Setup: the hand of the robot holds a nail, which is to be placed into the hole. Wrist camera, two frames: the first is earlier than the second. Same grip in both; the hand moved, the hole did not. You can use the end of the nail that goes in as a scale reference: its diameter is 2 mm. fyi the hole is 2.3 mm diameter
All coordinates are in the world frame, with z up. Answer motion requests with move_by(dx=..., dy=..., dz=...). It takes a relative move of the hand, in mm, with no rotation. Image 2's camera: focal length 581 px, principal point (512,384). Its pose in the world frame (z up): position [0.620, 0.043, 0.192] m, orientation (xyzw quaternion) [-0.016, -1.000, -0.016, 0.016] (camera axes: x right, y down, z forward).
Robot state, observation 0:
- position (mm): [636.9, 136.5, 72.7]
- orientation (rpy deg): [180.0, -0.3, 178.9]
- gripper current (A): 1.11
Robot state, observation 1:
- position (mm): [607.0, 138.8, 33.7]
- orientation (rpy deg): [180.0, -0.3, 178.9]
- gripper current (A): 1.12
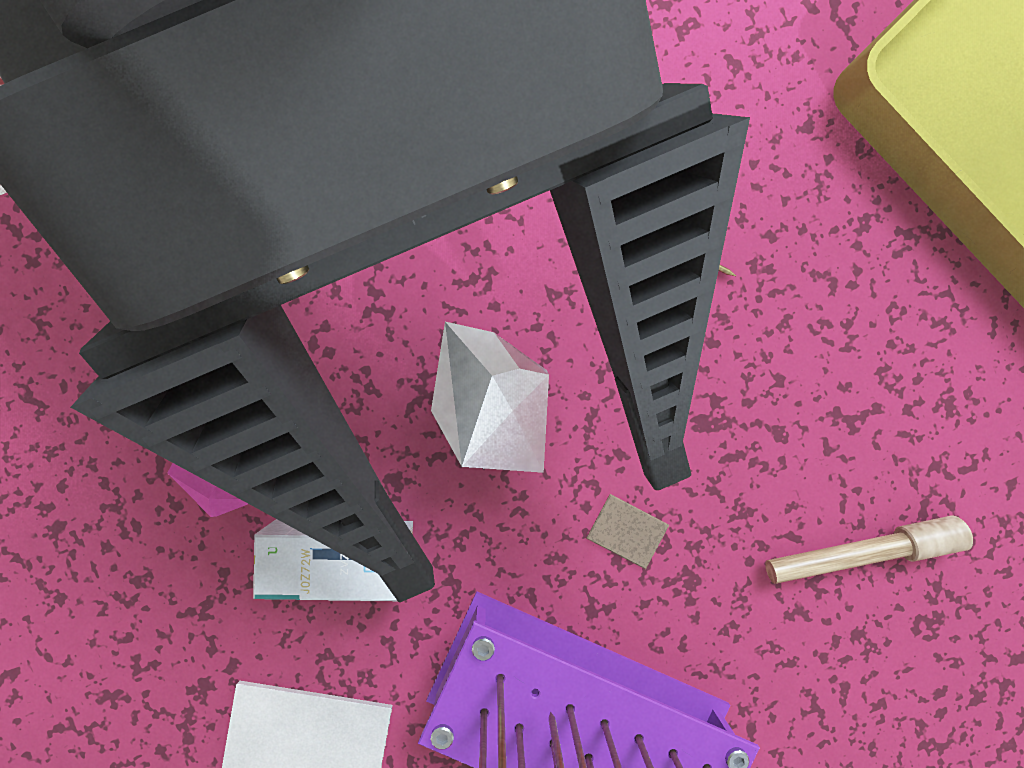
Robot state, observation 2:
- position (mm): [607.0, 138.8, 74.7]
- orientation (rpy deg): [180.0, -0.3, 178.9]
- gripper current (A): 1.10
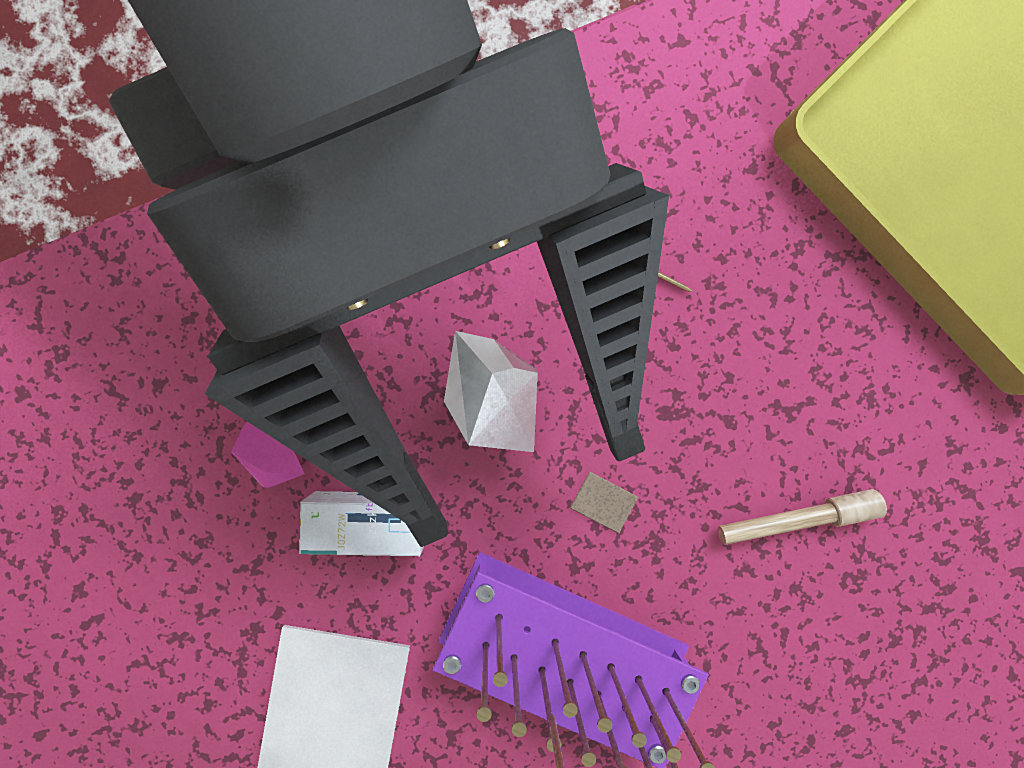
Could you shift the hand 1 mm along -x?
move_by(dx=-1.0, dy=0.0, dz=0.0)
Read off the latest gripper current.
1.10 A
